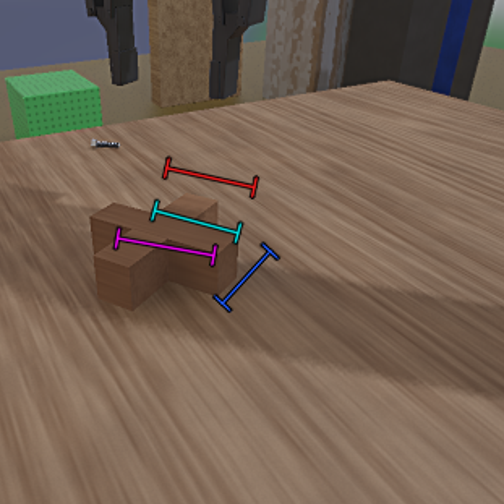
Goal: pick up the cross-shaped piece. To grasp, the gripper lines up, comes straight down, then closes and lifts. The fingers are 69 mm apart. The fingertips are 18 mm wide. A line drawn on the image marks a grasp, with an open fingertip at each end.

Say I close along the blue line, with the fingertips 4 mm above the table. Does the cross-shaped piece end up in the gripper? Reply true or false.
false
